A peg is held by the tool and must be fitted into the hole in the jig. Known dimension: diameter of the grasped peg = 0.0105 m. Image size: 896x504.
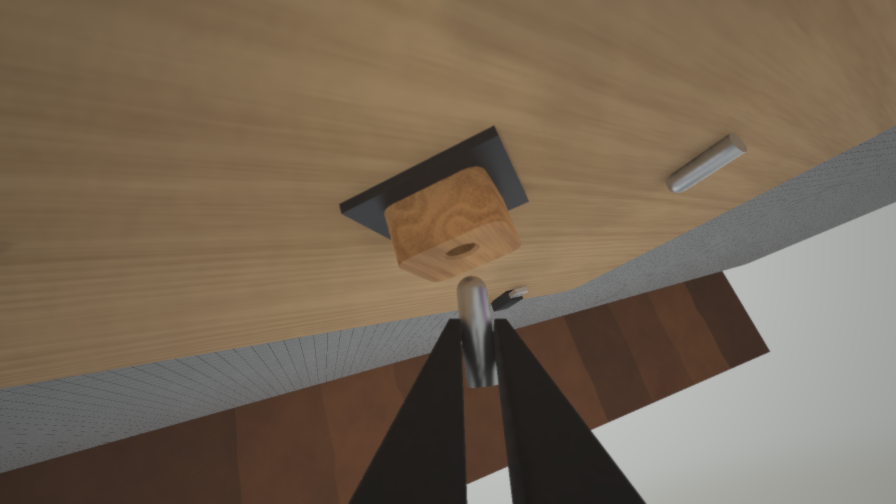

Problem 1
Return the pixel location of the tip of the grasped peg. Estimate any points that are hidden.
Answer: [470, 276]
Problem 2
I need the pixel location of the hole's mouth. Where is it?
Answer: [461, 251]
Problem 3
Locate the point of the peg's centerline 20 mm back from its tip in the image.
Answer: [477, 335]
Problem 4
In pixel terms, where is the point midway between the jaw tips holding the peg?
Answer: [477, 327]
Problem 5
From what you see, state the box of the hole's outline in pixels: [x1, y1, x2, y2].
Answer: [447, 244, 476, 258]
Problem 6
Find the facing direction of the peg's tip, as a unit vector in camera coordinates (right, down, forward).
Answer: [-0.11, -0.97, 0.24]
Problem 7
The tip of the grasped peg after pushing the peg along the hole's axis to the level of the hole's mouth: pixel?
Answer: [462, 253]
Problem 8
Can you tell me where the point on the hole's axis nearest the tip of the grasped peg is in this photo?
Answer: [469, 274]
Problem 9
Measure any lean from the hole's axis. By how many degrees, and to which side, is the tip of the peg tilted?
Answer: 11.9° to the right
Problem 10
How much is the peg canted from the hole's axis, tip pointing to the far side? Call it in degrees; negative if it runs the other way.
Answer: -5.8
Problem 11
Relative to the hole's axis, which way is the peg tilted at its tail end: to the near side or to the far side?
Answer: Far side
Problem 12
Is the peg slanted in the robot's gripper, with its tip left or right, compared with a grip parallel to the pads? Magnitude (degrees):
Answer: Left, 6.2°
